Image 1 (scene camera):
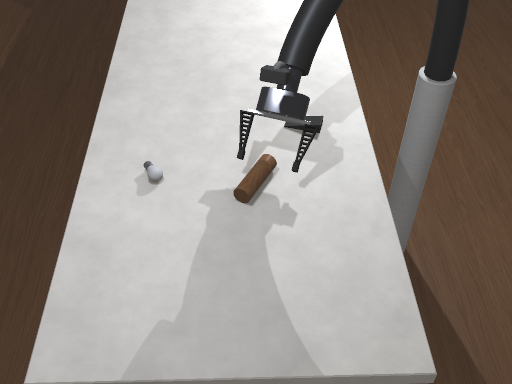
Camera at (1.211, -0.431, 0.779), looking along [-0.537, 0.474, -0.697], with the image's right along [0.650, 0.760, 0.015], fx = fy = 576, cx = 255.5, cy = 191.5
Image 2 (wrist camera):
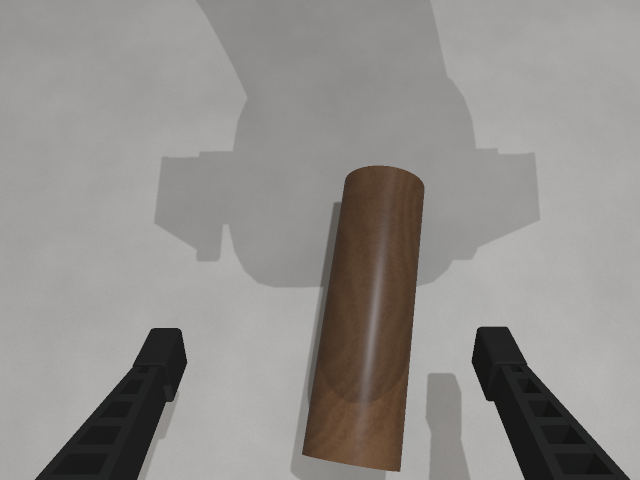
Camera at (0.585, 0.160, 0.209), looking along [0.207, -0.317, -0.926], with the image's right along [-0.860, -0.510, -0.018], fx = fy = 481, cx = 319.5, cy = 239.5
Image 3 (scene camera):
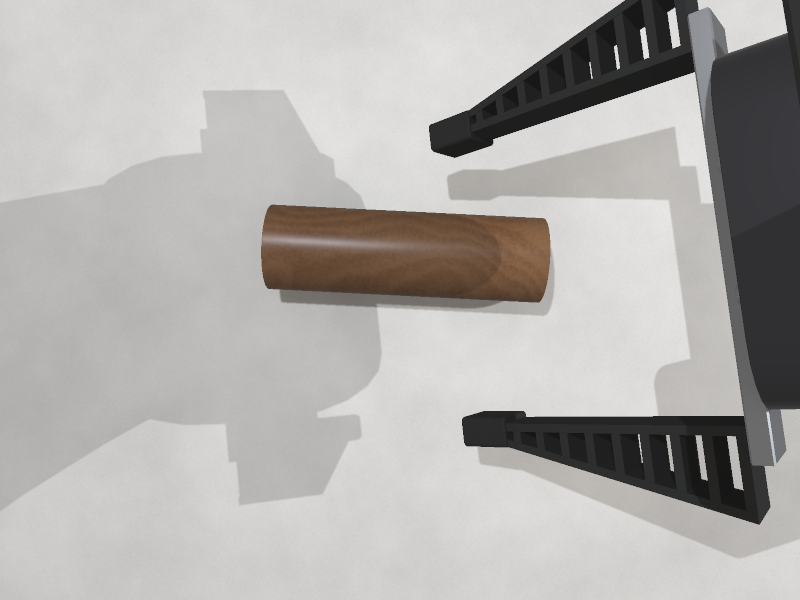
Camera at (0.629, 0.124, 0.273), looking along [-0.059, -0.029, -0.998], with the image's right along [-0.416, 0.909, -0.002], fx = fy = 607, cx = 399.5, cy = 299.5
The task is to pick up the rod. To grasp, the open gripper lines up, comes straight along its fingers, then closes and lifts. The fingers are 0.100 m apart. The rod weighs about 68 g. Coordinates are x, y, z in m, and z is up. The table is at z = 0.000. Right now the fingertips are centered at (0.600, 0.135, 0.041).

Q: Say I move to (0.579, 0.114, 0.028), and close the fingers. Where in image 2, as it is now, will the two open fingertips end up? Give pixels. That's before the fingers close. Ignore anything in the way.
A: (271, 331) and (538, 330)

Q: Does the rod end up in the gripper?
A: Yes.

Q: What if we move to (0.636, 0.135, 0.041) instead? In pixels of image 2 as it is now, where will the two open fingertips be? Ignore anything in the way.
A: (106, 296) and (381, 294)

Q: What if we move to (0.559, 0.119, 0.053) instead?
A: (306, 363) and (624, 362)

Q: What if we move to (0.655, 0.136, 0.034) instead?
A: (73, 278) and (333, 276)

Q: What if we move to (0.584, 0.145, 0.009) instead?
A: (225, 403) and (478, 402)

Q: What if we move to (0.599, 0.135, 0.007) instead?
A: (208, 361) and (452, 360)

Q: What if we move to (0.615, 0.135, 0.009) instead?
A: (177, 341) and (418, 340)

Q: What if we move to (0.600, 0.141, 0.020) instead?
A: (189, 370) and (451, 369)

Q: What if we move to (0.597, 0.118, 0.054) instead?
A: (210, 301) and (512, 299)
